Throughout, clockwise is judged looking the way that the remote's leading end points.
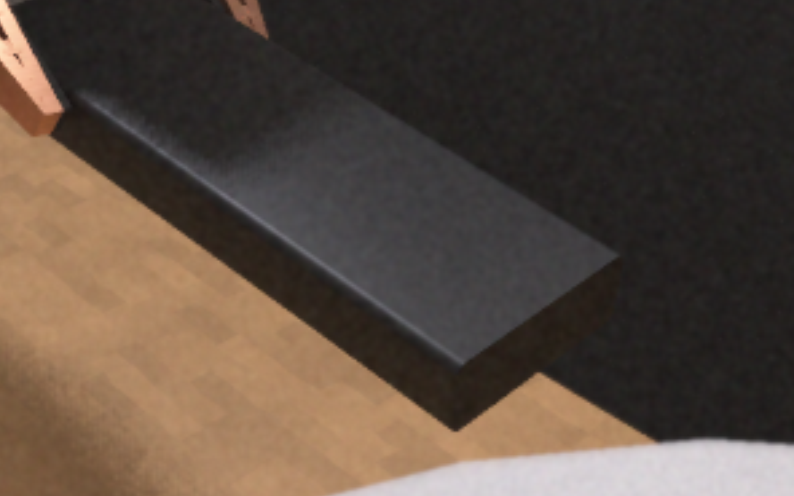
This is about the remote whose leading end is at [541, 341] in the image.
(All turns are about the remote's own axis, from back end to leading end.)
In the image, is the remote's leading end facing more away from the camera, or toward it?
toward
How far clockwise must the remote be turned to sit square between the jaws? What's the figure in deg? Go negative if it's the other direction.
-12
